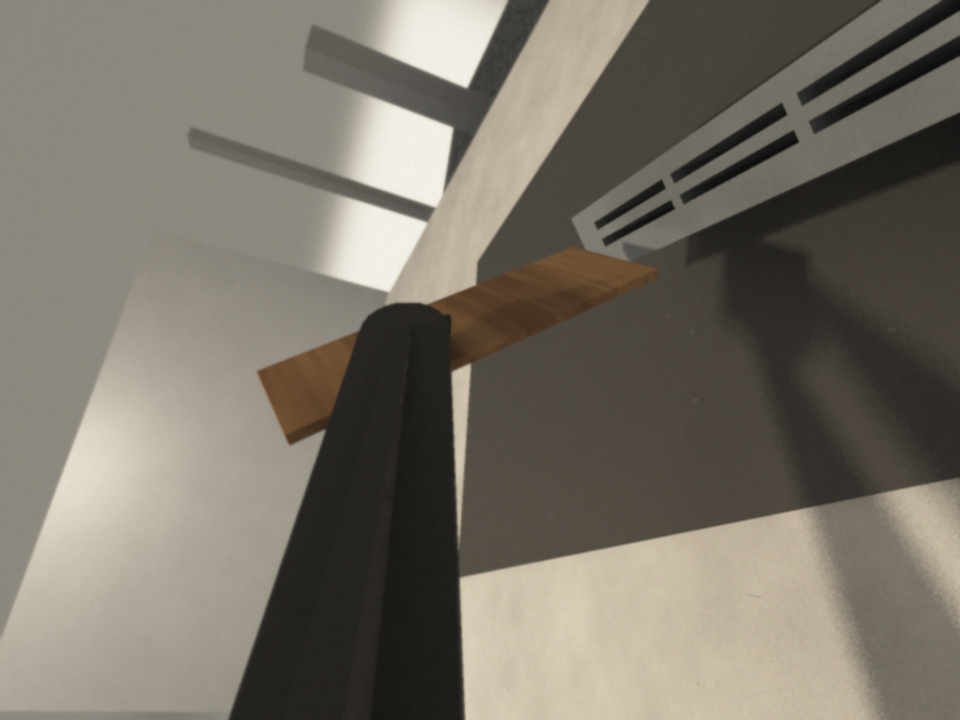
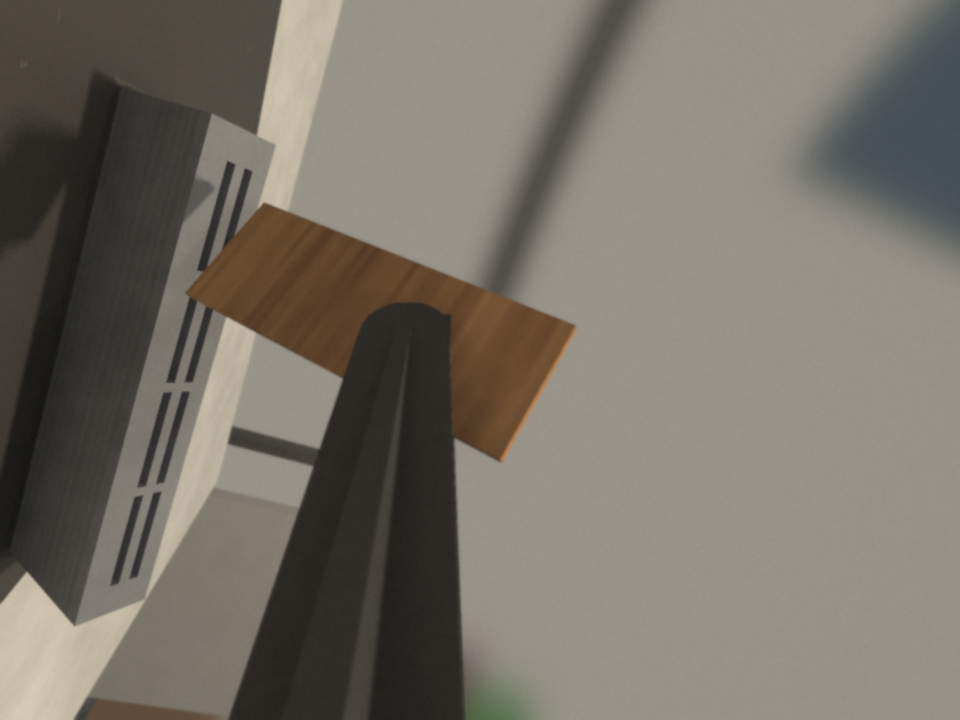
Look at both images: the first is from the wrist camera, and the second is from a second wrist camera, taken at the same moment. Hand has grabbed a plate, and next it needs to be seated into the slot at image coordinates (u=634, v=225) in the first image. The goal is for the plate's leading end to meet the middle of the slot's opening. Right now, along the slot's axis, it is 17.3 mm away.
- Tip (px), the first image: [612, 260]
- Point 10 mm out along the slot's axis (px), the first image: [610, 237]
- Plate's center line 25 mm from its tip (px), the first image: [541, 290]
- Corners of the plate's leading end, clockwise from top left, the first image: [574, 246], [658, 268], [658, 277], [575, 254]
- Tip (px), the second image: [228, 248]
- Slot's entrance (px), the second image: [216, 217]
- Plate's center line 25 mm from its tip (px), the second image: [293, 278]
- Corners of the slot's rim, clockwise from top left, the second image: [227, 160], [235, 164], [205, 272], [196, 270]
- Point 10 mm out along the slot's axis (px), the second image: [237, 226]
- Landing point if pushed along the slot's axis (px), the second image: [190, 231]
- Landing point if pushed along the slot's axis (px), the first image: [656, 239]
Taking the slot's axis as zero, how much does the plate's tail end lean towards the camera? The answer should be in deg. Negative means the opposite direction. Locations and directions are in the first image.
+1
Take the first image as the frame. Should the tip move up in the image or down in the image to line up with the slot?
Up
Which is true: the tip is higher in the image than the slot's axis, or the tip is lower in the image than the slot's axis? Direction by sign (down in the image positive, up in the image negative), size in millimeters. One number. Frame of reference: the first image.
+6
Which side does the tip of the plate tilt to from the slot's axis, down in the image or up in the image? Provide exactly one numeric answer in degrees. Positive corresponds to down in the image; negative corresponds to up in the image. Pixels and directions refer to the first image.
+3
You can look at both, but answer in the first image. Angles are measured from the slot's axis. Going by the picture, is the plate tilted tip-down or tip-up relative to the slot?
tip-down
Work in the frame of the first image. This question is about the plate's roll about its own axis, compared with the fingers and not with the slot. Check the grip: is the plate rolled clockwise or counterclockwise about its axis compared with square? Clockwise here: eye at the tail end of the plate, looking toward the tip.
Counterclockwise
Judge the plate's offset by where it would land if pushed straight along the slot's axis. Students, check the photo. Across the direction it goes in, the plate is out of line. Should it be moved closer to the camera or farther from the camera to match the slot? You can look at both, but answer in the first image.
Farther
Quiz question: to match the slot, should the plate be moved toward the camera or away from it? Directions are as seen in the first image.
Away from it
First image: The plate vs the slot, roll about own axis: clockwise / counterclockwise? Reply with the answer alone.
Clockwise
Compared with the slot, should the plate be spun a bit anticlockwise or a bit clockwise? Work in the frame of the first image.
anticlockwise
